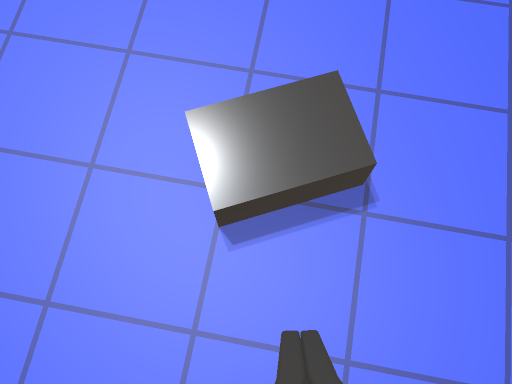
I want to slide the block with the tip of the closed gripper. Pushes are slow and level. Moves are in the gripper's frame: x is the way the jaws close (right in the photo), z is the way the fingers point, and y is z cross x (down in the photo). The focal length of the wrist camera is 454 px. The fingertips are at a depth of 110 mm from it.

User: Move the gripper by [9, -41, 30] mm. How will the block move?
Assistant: It slides, and turns counterclockwise by about 25° (seen from above).

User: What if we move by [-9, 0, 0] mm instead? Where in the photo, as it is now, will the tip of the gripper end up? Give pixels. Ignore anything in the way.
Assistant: [263, 361]

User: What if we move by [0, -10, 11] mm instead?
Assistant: [295, 300]

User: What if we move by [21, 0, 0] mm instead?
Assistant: [387, 358]
